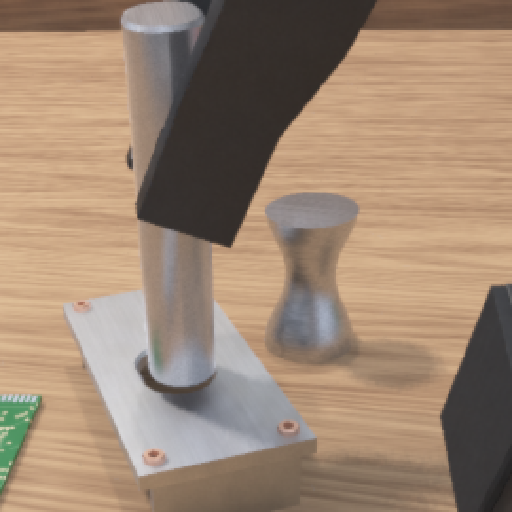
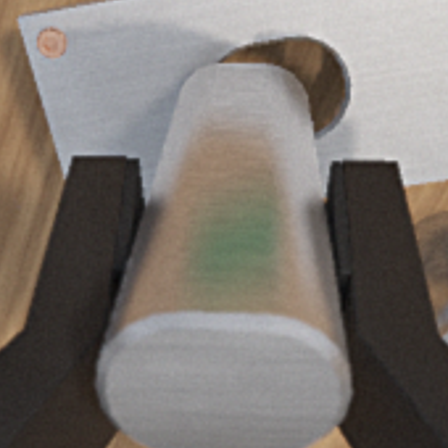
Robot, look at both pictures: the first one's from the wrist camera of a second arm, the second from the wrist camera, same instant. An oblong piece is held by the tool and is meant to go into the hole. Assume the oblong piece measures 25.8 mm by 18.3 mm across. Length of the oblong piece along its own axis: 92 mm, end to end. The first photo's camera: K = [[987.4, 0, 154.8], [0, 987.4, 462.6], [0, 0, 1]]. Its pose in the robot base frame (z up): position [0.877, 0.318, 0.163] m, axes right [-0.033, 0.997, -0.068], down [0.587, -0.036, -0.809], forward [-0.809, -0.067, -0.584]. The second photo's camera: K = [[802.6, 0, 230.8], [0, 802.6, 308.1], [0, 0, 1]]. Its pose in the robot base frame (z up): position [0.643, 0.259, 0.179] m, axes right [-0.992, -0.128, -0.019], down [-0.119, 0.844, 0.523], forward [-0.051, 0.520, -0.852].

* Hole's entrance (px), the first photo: (175, 367)
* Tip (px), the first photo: (181, 364)
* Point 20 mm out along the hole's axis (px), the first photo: (170, 304)
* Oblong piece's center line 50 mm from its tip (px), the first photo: (172, 192)
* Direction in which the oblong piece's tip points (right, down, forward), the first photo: [0.06, 0.80, 0.60]
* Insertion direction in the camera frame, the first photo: [0.07, 0.81, 0.58]
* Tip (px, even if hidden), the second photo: (243, 108)
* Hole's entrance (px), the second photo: (278, 94)
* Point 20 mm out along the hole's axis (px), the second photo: (281, 127)
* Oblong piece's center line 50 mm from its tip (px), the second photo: (235, 217)
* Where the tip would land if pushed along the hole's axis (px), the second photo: (243, 101)
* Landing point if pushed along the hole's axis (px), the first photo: (182, 379)

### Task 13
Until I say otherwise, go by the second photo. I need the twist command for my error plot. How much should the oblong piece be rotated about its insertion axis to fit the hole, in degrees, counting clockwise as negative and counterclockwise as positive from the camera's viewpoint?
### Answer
10°

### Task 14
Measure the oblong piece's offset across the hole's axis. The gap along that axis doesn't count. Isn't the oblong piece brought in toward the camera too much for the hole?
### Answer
No

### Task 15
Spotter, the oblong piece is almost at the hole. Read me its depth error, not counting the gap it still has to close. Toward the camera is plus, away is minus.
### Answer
-0.9 mm

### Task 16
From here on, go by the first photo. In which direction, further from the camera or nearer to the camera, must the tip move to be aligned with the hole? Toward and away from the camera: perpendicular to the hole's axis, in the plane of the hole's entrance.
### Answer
Further

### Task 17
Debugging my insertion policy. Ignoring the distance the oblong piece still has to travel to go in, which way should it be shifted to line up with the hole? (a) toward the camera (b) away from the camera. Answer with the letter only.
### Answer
b
